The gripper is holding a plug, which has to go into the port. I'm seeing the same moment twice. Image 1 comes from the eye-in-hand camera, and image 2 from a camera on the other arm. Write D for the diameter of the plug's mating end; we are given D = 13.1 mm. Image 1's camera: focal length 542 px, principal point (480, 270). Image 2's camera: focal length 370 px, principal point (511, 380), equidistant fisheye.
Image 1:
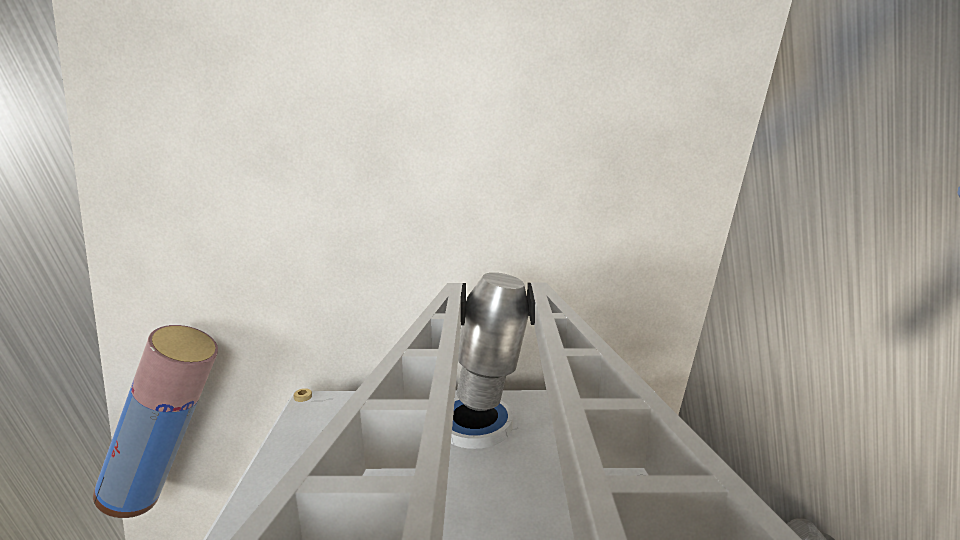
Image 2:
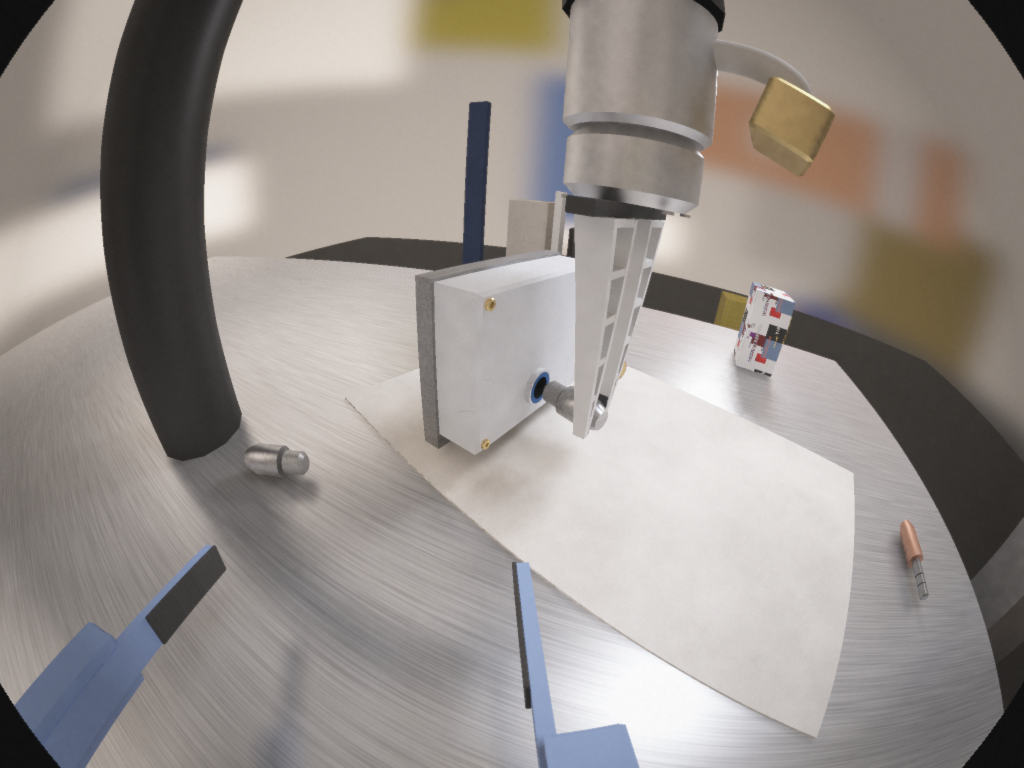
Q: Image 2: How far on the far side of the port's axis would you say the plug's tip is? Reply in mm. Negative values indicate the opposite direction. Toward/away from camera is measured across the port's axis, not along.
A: -1.4
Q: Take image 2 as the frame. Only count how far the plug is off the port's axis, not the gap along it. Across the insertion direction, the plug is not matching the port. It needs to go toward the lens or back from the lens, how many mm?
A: Back from the lens, 1.4 mm.
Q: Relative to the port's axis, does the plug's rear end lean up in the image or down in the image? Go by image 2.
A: Down
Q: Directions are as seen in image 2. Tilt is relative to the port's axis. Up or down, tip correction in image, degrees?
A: Down 6°
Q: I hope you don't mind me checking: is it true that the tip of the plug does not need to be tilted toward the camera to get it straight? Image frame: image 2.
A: No
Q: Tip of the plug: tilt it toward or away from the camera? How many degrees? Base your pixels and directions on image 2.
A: Toward, 9°
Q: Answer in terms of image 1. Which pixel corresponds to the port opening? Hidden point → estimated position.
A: (475, 415)
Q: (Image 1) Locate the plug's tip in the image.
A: (477, 401)
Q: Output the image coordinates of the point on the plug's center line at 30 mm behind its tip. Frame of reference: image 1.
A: (497, 309)
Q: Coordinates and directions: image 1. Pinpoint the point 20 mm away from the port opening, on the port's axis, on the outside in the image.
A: (474, 355)
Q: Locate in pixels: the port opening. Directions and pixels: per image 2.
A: (540, 387)
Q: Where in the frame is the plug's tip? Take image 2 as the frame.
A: (548, 389)
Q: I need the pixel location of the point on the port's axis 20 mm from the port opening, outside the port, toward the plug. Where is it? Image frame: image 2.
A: (570, 400)
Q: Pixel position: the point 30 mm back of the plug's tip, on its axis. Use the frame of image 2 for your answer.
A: (588, 413)
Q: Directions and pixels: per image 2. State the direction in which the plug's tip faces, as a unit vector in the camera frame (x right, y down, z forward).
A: [-0.67, -0.41, 0.63]
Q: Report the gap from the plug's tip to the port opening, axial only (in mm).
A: 5.6 mm
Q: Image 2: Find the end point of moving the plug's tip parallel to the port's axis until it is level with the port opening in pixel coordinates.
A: (539, 386)
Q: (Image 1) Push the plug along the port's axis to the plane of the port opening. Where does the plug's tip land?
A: (477, 418)
